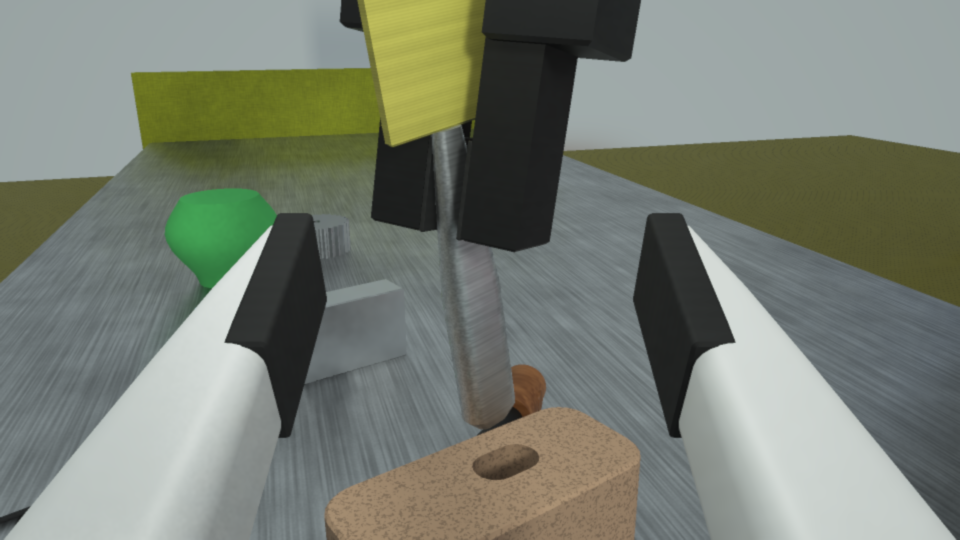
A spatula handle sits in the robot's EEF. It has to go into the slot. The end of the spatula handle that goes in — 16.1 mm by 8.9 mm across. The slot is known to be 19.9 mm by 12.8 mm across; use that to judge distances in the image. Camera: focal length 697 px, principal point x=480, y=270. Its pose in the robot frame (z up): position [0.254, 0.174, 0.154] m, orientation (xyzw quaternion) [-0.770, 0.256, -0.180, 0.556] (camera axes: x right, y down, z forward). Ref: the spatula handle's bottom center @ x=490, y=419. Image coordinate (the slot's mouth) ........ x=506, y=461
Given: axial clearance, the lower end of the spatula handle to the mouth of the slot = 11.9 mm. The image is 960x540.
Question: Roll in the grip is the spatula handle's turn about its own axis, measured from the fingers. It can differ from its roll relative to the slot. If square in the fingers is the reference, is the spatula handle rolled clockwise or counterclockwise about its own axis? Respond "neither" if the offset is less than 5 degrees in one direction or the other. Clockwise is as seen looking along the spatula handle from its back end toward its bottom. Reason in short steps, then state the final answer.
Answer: Across its bottom, its midline runs from x=476, y=427 to x=503, y=411
Square in the fingers, that would run from x=482, y=430 to x=498, y=408
So it's rolled about 22° clockwise
Answer: Clockwise
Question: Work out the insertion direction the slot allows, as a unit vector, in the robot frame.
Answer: [0.00, 0.00, -1.00]
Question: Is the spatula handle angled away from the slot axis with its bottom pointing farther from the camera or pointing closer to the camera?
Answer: Farther
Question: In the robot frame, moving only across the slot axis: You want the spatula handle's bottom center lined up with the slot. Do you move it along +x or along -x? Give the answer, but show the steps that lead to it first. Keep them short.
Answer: Move right ≈ 4.3 mm, along [0.79, -0.61, 0.00]
Move farther from the camera ≈ -2.1 mm, along [0.61, 0.79, 0.00]
x: 4.3 × 0.79 + -2.1 × 0.61 = 2.1 mm
Answer: +x
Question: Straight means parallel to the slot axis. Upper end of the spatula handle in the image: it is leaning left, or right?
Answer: left
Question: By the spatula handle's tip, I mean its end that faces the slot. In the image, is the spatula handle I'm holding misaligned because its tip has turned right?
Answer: Yes
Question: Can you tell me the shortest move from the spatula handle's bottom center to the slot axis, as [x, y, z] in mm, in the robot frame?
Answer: [2.1, -4.3, 0.0]
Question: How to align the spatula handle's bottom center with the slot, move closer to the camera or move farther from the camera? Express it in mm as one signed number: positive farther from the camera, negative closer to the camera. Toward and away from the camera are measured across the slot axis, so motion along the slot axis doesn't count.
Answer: -2.1
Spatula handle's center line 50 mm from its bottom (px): x=465, y=255
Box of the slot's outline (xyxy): [472, 444, 539, 480]
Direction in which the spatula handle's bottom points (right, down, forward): [0.13, 0.88, 0.45]
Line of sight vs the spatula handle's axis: 51 degrees
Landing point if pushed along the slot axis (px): x=490, y=456
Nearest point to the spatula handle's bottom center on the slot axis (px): x=506, y=423
